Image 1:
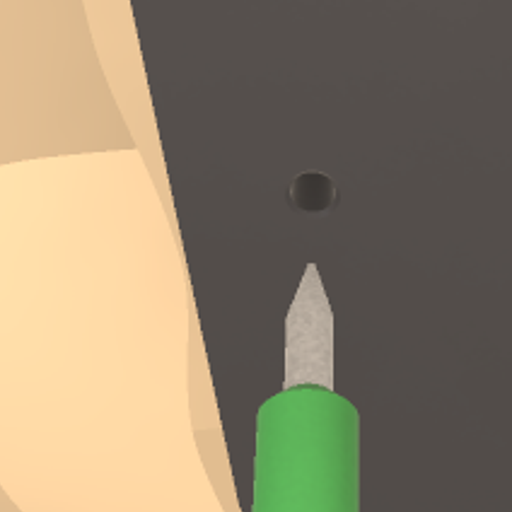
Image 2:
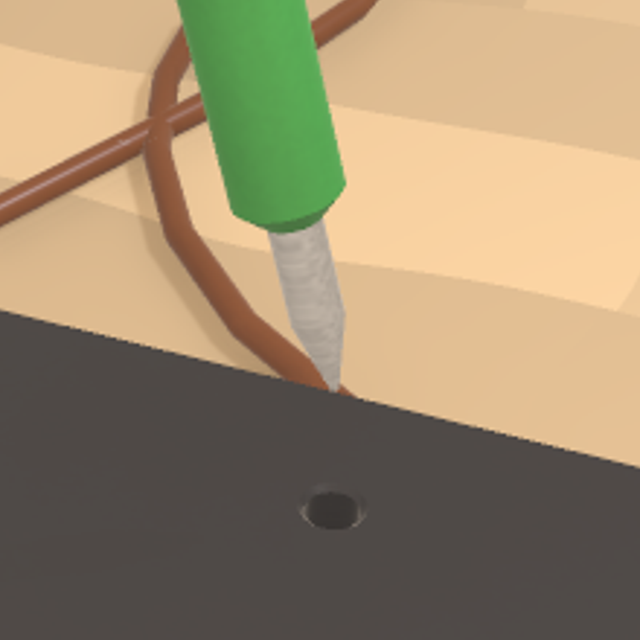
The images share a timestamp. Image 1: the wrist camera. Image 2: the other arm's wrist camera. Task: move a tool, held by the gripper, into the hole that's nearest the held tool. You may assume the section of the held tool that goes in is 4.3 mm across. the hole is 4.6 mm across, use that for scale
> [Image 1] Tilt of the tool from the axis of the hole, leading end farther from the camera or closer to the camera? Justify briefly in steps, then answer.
Leading end at [311, 264]
20 mm back along its center line: [307, 445]
If it were straight, that would be at [307, 399]
The difference has a component of 51.9 px farther from the camera
At about 9.06 px/mm, that's 51.9 / 9.06 = 5.7 mm
Its rear end leans asin(5.7 / 20) = 17° that way, so its leading end points closer to the camera
So: closer

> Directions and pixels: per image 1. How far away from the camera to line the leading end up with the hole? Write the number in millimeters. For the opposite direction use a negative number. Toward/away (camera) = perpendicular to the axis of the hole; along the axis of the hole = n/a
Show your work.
Image 1: leading end at [311, 264], hole at [312, 194]
Image 2: leading end at [335, 389], hole at [332, 506]
Let g be the gap along the axis, d the offset away from image 1's camera, and s the offset to the right in image 1
s ≈ 0.1 mm
In image 1 it looks 6.6 mm out along the axis: 0.51 g + 0.86 d = 6.6
In image 2 it looks 9.0 mm out along the axis: 0.75 g + 0.26 d - 0.61 s = 9.0
Solving: g = 11.9 mm, d = 0.6 mm
So: -0.6
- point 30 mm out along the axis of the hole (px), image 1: [306, 379]
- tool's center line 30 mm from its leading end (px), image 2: [248, 32]
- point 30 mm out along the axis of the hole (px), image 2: [358, 195]
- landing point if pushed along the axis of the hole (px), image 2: [325, 504]
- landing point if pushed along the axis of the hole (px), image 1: [313, 199]
